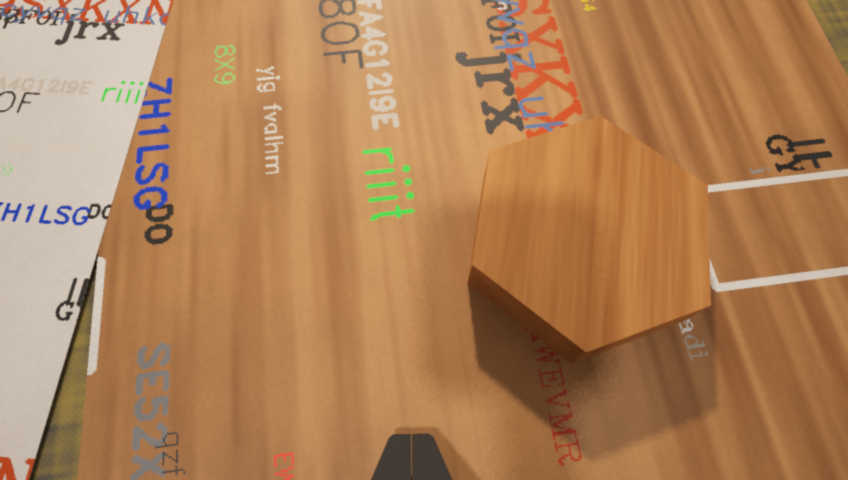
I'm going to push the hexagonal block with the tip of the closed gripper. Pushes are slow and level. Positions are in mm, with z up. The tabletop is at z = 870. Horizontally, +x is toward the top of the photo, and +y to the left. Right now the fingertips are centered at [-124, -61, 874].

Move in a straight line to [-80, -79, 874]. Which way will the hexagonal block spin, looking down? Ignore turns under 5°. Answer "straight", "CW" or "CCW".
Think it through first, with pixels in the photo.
The push goes from [411, 442] to [490, 242].
In the photo, it goes mostly up.
The center of mass is at [586, 234].
The push's line passes left of the center of mass.
Pushing up, left of the center of mass, turns it clockwise.
Answer: CW

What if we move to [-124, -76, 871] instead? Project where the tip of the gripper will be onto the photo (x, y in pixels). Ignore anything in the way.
[482, 443]
